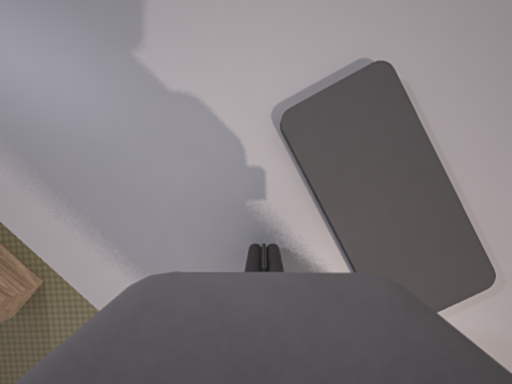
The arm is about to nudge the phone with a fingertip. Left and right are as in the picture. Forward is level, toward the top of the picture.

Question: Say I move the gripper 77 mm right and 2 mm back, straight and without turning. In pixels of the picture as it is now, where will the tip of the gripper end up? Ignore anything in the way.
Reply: (395, 263)

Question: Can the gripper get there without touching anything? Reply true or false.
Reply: false

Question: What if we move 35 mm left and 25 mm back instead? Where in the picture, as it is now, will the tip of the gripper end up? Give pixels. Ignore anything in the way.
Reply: (205, 298)

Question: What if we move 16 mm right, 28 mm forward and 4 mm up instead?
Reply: (292, 213)

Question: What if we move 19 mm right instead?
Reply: (295, 259)

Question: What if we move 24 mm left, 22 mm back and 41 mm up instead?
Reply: (204, 347)

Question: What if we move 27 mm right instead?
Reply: (310, 259)

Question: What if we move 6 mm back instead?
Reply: (264, 269)
